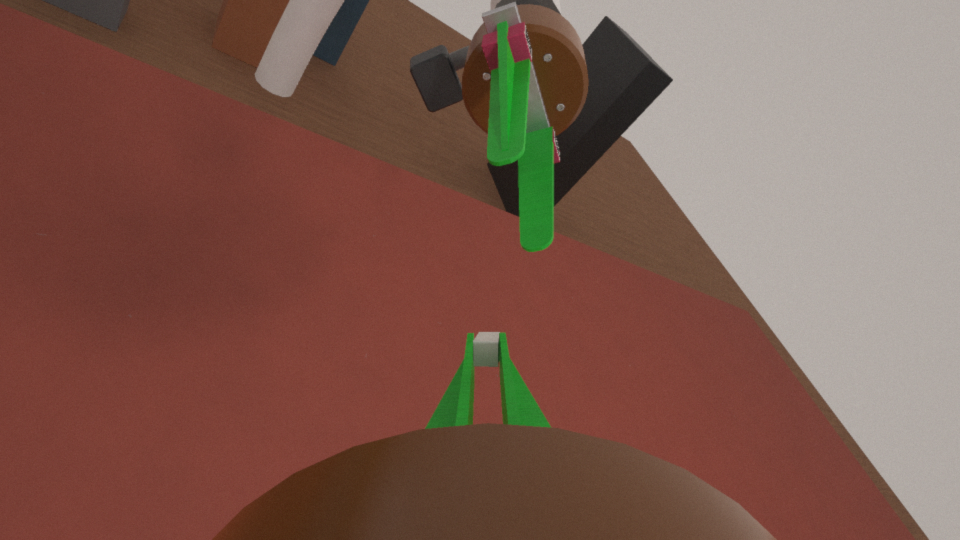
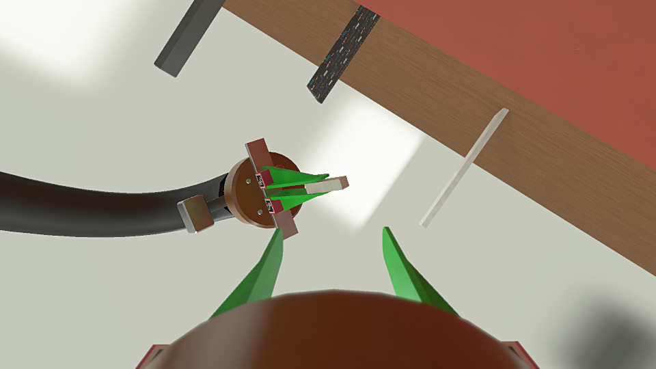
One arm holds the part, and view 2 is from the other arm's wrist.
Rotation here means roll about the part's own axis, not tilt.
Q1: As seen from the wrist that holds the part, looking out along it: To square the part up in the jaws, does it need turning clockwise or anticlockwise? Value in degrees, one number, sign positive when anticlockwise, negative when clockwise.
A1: 1
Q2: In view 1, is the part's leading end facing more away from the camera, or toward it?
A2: away
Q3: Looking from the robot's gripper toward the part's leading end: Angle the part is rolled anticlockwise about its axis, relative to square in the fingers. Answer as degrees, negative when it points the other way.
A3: -1
